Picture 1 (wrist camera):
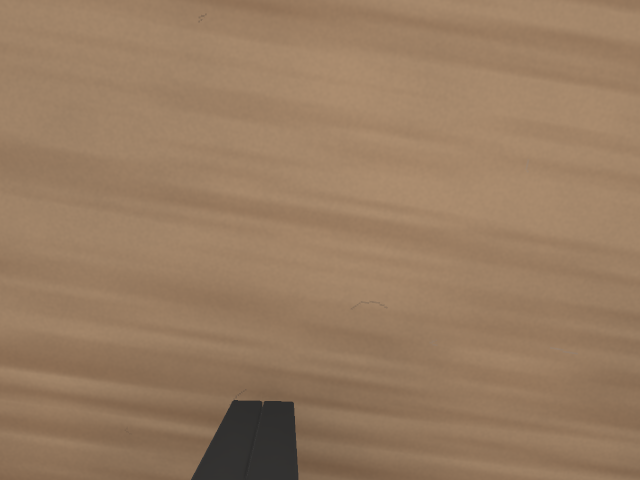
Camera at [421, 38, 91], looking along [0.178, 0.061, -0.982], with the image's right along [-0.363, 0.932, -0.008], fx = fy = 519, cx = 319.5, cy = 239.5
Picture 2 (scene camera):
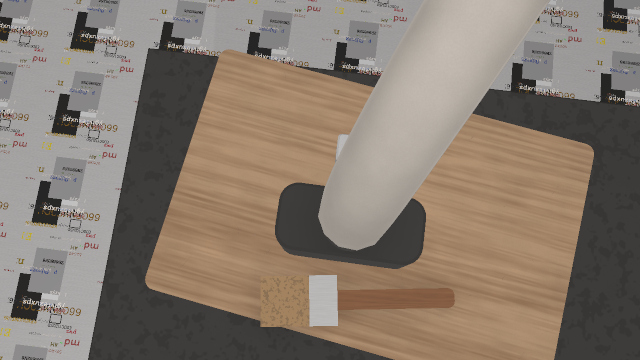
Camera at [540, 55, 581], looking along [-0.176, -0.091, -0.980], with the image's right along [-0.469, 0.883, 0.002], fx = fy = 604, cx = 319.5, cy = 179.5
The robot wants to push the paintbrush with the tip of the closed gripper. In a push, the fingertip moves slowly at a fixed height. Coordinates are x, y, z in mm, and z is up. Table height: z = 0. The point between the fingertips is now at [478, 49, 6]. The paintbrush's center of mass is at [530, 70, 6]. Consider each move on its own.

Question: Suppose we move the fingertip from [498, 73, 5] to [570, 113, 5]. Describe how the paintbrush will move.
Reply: It slides, and turns clockwise by about 50° (seen from above).

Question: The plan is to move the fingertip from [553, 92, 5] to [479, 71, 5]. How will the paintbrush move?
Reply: It slides, and turns counterclockwise by about 40° (seen from above).

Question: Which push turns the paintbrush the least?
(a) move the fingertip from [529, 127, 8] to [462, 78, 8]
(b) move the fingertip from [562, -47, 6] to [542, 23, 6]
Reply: (b)

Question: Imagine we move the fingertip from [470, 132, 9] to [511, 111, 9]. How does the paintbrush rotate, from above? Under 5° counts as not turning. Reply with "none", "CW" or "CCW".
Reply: CW

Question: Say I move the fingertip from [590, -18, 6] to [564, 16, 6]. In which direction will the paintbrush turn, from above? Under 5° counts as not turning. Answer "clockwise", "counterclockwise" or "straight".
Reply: straight
